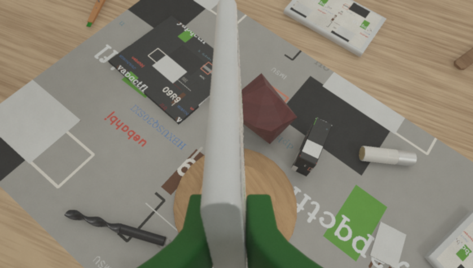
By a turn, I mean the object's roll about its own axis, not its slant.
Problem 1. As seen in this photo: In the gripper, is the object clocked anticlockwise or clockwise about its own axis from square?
Anticlockwise

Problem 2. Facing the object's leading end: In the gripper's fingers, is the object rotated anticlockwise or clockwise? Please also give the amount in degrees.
Clockwise, 4 deg
